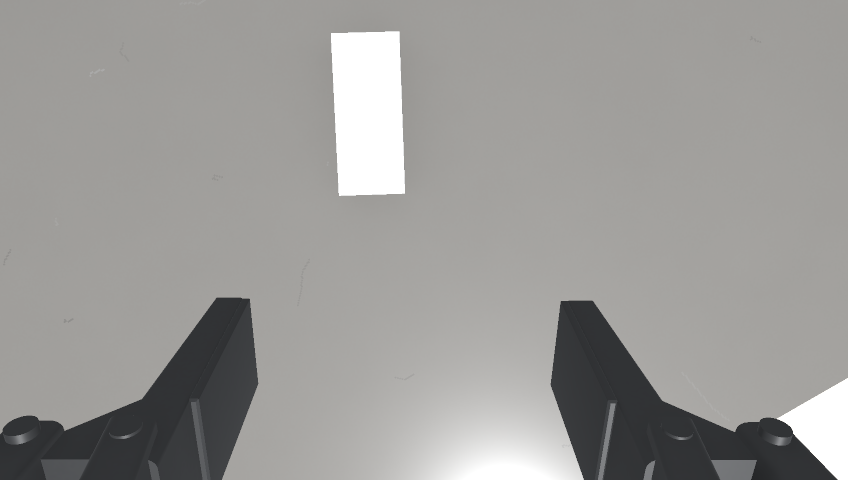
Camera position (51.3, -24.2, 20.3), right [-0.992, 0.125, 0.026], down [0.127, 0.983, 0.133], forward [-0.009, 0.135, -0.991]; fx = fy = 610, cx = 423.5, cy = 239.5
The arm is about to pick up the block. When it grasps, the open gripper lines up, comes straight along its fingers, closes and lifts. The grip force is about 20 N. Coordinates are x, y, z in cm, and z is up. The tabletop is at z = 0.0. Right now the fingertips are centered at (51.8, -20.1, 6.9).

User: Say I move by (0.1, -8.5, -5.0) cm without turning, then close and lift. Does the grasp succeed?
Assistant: No.

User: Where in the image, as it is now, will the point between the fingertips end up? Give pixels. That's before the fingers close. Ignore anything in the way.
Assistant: (363, 8)
